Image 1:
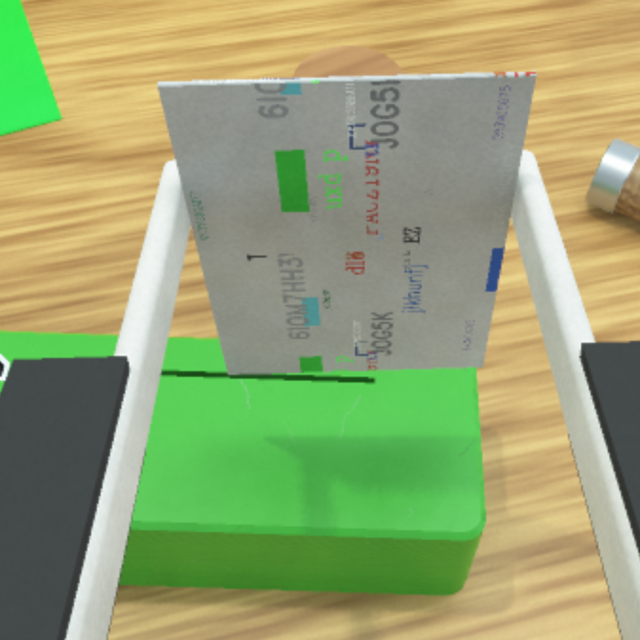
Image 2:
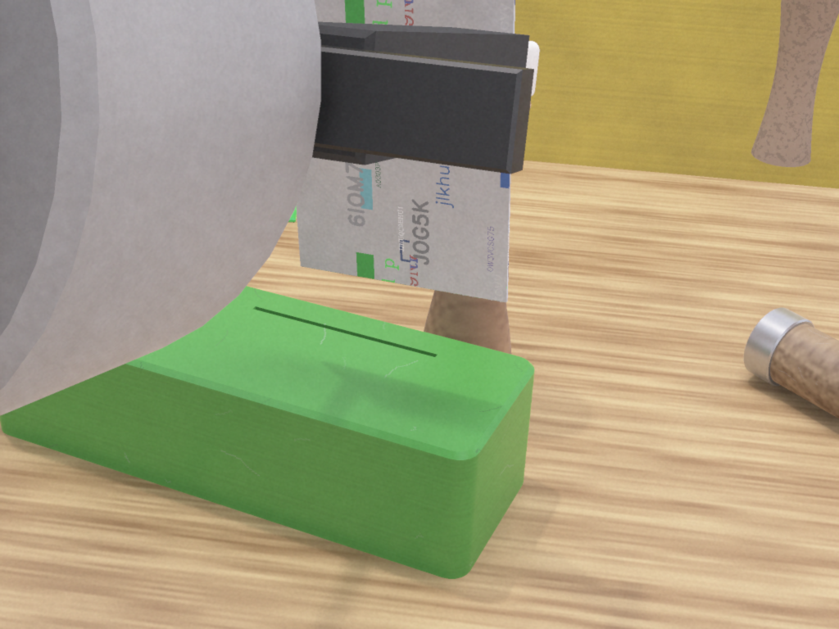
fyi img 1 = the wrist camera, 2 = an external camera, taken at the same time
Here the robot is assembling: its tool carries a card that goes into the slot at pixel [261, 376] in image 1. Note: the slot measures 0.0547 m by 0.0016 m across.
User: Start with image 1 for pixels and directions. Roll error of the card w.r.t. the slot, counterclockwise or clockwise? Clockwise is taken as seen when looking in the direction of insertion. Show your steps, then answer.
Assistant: Across its tip, its midline runs from (234, 373) to (476, 366)
Matched to the slot, that would run from (234, 368) to (476, 371)
So it's rolled about 3° counterclockwise
So: counterclockwise
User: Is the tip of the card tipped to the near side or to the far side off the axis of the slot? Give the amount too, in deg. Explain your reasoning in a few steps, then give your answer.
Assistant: If it were straight, the card would be seen about 30° from end-on
It's seen about 29° from end-on
Its rear end leans 30 - 29 = 1° to the near side, so its tip points to the far side
So: far side, 1°
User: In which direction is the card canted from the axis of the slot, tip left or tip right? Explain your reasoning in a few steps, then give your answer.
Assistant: Tip at (355, 369)
50 mm back along its center line: (351, 228)
If it were straight, that would be at (364, 222)
The difference has a component of 13.4 px left
At about 5.8 px/mm, that's 13.4 / 5.8 = 2.3 mm
Its rear end leans asin(2.3 / 50) = 3° that way, so its tip points right
So: right
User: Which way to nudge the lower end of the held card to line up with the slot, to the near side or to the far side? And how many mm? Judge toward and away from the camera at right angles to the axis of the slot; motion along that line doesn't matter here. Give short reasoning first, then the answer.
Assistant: Image 1: tip at (355, 369), slot at (261, 376)
Image 2: tip at (401, 283), slot at (342, 331)
Let g be the gap along the axis, d the offset away from image 1's camera, and s the offset to the right in image 1
s ≈ 21.2 mm
In image 1 it looks -0.6 mm out along the axis: 0.5 g + 0.86 d - 0.08 s = -0.6
In image 2 it looks 11.7 mm out along the axis: 0.86 g + 0.47 d - 0.2 s = 11.7
Solving: g = 26.1 mm, d = -13.9 mm
So: far side, 13.9 mm
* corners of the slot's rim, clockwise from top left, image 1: (151, 369), (371, 377), (371, 383), (150, 375)
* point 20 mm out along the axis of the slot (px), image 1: (257, 331)
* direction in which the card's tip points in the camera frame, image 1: [0.01, 0.61, 0.79]
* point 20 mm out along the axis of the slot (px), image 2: (343, 265)
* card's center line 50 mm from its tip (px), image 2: (396, 88)
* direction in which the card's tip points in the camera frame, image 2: [0.01, 0.86, 0.51]
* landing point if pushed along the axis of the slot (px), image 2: (398, 374)
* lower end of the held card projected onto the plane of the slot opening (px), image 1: (351, 426)
